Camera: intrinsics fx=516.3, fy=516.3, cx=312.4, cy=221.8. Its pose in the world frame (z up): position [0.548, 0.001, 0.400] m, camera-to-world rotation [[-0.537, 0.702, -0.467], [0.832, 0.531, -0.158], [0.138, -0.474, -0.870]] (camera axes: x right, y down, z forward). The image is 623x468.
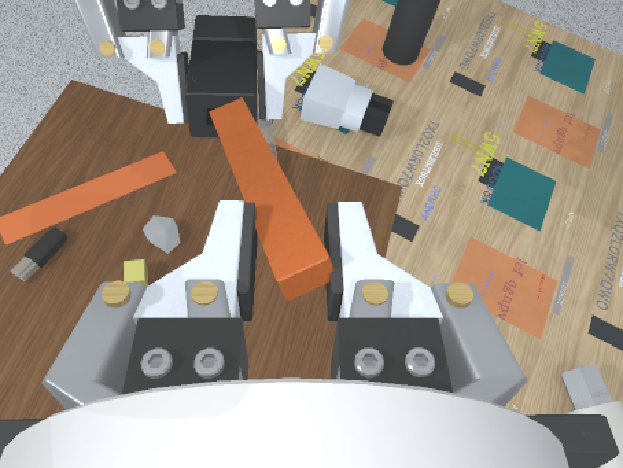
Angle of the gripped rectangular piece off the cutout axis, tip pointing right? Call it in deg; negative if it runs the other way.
-12
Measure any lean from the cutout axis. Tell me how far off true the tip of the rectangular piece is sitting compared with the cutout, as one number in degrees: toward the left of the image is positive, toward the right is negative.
12°
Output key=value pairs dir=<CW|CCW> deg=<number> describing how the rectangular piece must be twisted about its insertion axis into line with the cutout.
dir=CW deg=19
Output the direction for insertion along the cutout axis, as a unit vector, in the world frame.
[-0.80, -0.57, -0.20]
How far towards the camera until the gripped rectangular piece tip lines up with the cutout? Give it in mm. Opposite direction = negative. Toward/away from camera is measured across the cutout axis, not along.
-9
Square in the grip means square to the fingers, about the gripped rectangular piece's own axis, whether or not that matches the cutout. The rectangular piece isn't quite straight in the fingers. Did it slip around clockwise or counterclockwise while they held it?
It slipped around counterclockwise, 19 degrees.
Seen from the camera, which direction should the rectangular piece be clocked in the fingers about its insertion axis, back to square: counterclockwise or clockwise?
clockwise
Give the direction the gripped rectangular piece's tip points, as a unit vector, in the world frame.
[-0.59, -0.68, -0.44]
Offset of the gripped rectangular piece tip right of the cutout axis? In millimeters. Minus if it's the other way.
2
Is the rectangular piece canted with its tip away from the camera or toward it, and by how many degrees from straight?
Tip away from the camera, 15°
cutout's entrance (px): [222, 117]
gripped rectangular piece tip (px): [229, 113]
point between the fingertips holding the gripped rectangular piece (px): [290, 219]
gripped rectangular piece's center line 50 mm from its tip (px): [272, 204]
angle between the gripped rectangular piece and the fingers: 22 deg
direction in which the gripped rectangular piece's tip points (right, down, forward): [-0.31, -0.57, 0.76]
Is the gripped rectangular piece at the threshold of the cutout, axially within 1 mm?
no
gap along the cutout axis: 9 mm
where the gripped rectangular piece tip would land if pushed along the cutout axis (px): [230, 94]
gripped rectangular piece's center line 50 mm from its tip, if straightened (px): [224, 247]
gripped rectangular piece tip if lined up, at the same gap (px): [221, 136]
